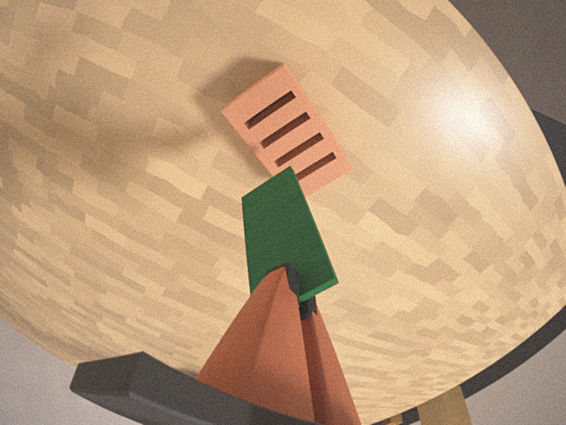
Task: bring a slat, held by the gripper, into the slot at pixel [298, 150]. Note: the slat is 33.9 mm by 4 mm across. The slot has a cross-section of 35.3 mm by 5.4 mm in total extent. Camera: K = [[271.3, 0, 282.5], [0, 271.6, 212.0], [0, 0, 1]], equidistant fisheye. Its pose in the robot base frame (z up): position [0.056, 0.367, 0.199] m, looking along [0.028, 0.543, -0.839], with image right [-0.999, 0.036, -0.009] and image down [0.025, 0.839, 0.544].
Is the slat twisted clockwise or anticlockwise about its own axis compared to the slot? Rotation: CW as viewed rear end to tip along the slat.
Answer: Clockwise

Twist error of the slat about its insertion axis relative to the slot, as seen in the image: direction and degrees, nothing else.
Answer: clockwise 2°

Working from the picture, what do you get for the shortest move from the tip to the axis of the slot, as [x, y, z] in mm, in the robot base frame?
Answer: [-19.1, -10.6, 0.0]

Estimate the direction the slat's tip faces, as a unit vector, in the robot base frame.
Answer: [0.17, -0.09, -0.98]

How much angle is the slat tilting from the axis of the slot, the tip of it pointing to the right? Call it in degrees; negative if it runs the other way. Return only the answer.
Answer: -10

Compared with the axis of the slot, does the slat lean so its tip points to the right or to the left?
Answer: Left

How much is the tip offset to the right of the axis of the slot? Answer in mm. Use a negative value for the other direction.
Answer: -18.5

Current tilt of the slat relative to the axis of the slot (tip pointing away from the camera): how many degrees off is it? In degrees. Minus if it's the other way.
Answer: -5

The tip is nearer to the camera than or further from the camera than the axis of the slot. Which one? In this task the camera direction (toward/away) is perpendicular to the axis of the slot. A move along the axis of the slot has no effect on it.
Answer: Further

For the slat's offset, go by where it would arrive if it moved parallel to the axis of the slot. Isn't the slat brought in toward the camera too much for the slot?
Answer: No

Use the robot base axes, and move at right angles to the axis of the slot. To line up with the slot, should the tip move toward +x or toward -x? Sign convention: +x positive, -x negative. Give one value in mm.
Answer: -19.1

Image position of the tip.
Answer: (267, 183)

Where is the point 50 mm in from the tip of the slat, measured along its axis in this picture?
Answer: (281, 245)

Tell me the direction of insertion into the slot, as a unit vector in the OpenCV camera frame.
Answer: [0.01, -0.54, 0.84]

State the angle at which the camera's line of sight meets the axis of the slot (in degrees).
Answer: 20 deg

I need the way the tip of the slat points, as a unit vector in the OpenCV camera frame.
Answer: [-0.17, -0.61, 0.78]

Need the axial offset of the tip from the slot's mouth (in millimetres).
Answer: 25.6 mm

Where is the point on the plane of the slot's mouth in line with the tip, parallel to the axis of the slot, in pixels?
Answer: (269, 166)
